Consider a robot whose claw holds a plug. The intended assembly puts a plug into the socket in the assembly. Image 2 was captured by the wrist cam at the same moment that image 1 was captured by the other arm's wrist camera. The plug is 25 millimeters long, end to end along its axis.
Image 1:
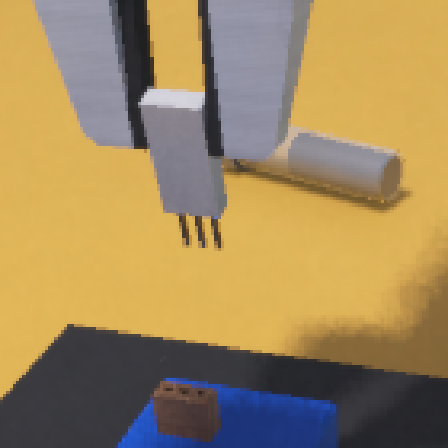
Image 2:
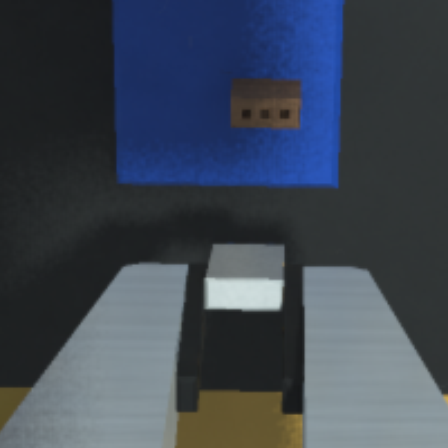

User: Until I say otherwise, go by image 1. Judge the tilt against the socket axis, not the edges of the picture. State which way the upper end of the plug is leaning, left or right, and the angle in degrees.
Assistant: Left, 5 degrees
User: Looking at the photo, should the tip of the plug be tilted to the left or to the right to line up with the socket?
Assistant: To the left.
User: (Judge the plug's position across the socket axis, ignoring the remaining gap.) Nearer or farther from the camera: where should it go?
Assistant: nearer
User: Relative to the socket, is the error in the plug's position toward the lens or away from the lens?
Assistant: Away from the lens
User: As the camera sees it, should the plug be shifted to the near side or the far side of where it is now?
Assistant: the near side
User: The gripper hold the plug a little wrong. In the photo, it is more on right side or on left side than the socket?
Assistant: Right side
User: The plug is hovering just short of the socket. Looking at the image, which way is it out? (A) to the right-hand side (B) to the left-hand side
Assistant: A
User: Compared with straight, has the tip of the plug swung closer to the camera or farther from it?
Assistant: farther
